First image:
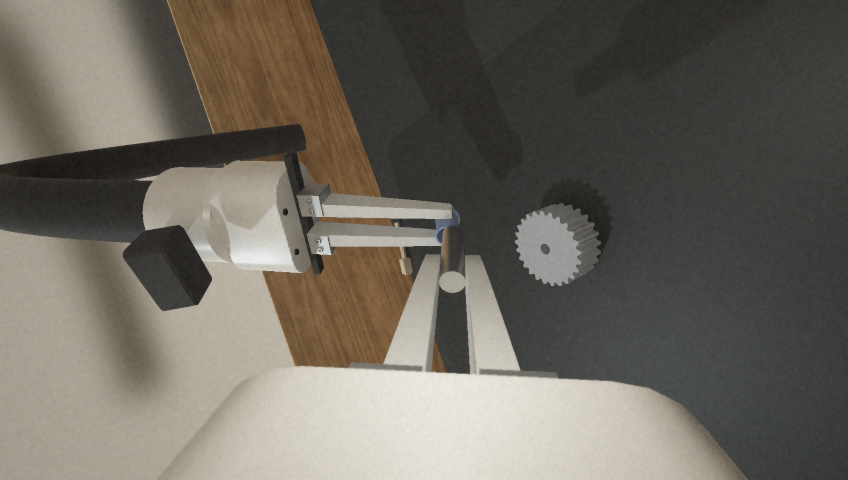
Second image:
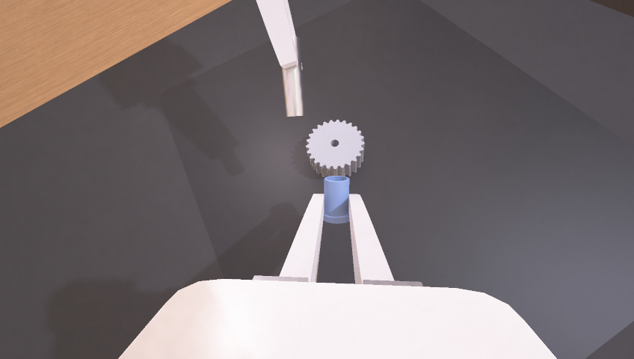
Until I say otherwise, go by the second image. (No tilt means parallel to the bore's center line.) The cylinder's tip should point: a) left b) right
a

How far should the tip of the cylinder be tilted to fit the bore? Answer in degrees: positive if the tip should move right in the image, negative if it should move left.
-3°

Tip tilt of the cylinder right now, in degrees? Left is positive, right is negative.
-3°

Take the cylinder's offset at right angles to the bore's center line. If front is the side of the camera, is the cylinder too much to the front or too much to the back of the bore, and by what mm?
Too much to the back, 7 mm.

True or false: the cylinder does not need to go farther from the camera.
True

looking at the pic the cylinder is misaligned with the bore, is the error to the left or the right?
to the left

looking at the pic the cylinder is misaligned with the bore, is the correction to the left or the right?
to the right

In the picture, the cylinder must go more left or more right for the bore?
More right
